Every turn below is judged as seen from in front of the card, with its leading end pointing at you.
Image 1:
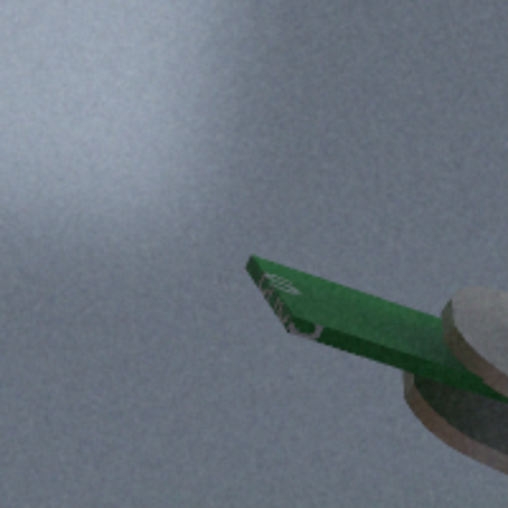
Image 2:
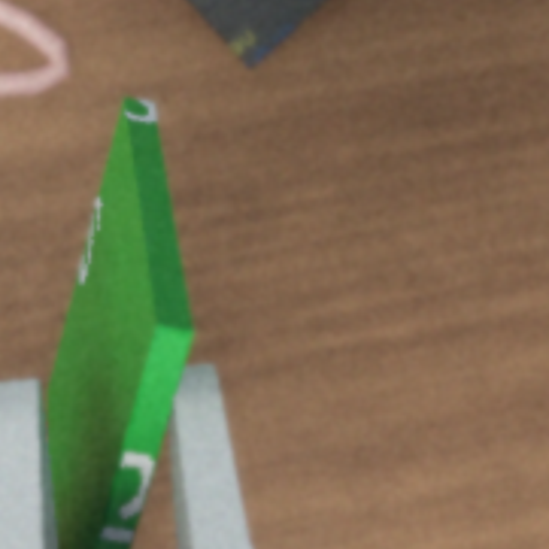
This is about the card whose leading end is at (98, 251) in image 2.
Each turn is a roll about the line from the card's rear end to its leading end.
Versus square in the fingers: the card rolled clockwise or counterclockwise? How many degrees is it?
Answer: counterclockwise, 17 degrees
